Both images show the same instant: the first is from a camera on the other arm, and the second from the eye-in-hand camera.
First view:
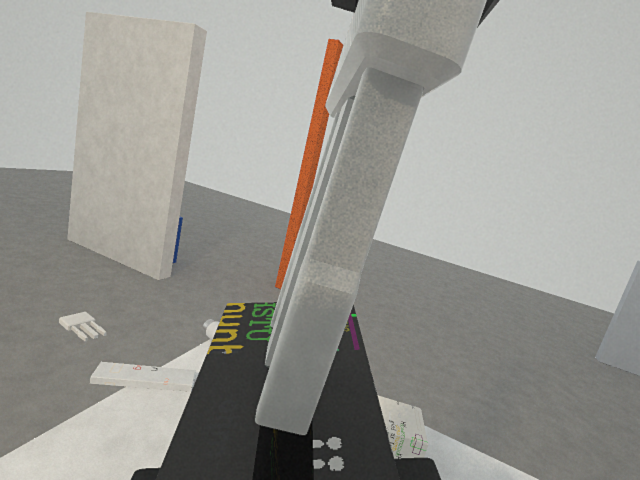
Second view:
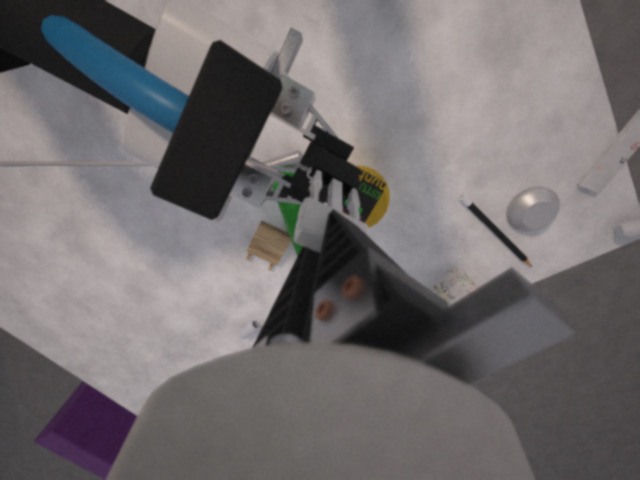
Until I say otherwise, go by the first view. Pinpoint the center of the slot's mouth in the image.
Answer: [287, 400]
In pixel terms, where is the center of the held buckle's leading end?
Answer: [284, 363]
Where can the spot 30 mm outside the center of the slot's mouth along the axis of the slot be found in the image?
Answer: [277, 120]
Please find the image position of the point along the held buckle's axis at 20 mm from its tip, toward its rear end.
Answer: [341, 187]
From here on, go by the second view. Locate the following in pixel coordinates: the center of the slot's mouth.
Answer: [334, 182]
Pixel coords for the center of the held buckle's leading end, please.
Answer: [335, 184]
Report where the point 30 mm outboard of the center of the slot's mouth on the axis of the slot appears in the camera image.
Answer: [333, 190]
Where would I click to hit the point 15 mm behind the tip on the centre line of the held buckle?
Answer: [334, 199]
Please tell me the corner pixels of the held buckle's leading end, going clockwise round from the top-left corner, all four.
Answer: [317, 169], [357, 190], [352, 197], [312, 177]
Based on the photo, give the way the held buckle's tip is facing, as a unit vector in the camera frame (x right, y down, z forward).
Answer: [0.05, -0.59, 0.81]
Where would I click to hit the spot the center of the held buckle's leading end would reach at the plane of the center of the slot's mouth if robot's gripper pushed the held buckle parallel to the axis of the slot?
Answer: [335, 183]
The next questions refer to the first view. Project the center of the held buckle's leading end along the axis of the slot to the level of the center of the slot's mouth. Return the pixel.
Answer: [286, 397]
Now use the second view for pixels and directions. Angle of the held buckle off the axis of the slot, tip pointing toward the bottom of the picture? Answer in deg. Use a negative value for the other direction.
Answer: -20.2
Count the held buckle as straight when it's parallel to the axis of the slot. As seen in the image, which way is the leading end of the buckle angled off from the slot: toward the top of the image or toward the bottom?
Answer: top
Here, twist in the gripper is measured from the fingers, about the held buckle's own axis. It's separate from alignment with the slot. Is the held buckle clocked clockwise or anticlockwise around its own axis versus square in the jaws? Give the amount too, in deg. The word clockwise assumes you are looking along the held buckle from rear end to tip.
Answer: 10.8° anticlockwise
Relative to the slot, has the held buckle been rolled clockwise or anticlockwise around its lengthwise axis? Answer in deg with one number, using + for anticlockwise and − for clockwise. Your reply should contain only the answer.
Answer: 0.0
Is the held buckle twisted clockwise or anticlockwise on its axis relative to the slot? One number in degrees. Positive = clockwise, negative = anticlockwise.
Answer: 0.0
